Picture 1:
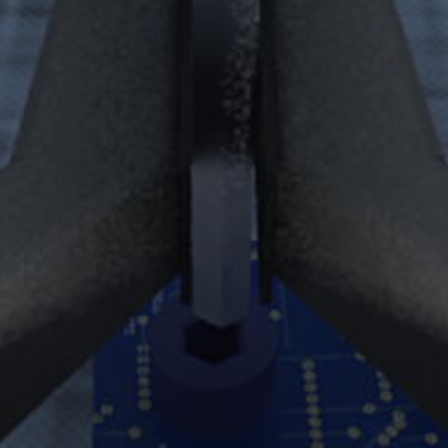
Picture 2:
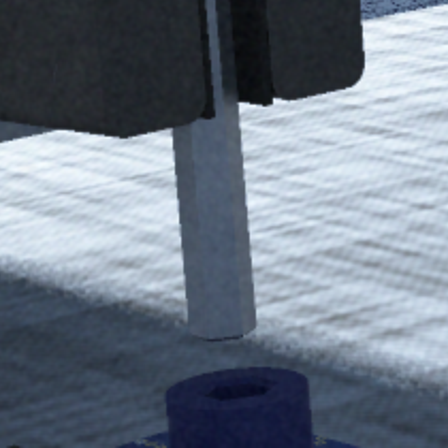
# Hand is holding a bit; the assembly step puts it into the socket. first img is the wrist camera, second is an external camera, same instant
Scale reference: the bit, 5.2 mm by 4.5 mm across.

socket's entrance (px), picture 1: [212, 336]
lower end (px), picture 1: [221, 304]
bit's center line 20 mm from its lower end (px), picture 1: [223, 132]
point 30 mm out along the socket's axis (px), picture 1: [214, 74]
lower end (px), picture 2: [223, 333]
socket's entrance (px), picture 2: [236, 388]
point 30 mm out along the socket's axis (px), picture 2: [204, 5]
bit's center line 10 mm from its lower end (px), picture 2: [212, 206]
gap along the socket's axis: 4 mm
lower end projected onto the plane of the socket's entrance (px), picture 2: [228, 389]
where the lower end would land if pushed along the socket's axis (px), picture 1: [220, 338]
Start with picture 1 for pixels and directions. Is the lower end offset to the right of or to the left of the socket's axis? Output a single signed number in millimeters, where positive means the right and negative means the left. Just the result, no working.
1
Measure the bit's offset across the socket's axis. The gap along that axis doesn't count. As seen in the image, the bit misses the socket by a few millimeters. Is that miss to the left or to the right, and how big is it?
To the right, 1 mm
